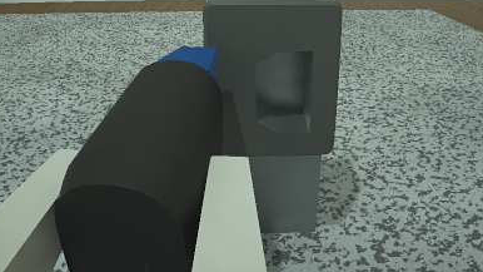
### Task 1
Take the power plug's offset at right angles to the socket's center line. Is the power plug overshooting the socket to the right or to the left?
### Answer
left
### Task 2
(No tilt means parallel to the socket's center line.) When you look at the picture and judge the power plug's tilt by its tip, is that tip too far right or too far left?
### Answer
The tip is too far right.
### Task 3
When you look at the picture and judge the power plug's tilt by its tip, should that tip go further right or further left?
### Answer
The tip should go further left.
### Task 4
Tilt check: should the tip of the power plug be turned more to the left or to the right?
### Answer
left
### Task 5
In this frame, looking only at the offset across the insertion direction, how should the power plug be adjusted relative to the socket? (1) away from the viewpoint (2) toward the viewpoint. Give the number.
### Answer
1
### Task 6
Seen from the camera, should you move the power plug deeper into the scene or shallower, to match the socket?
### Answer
Deeper
